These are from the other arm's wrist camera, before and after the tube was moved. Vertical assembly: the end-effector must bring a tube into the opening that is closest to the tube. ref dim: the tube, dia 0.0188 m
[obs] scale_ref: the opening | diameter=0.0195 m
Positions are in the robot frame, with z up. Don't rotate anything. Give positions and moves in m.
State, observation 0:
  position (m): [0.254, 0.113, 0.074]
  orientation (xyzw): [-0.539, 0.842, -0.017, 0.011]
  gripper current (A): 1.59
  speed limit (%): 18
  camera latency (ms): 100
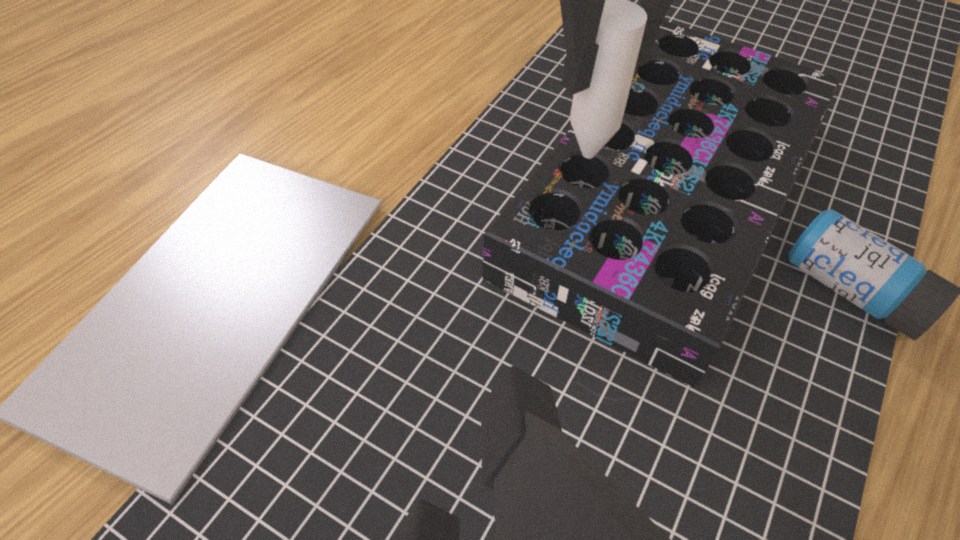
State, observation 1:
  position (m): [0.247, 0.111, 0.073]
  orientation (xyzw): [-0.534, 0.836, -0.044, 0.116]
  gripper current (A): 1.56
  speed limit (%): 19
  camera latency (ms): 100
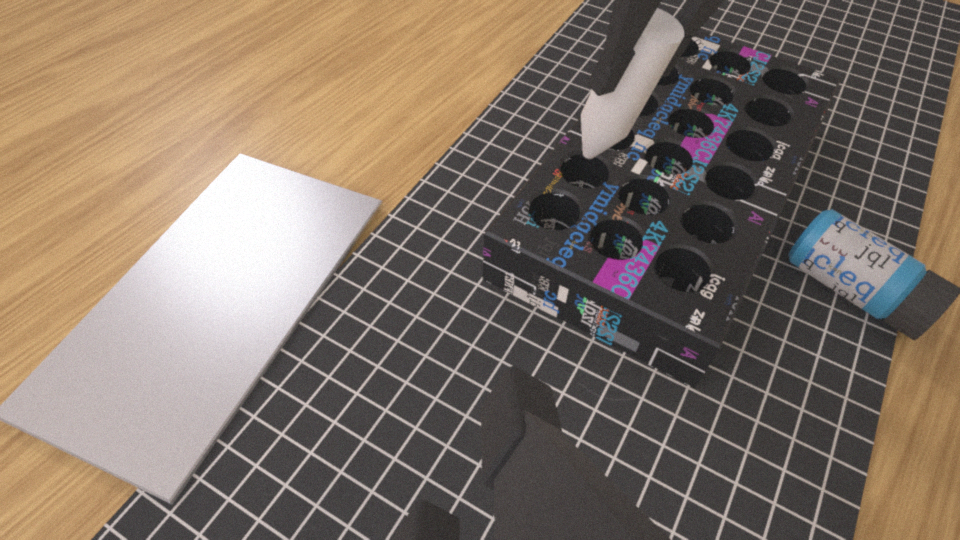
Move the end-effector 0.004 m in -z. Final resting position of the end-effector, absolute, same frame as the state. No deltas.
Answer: [0.247, 0.111, 0.069]
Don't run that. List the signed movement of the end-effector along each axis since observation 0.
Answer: [-0.007, -0.002, -0.001]
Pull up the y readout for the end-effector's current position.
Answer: 0.111 m
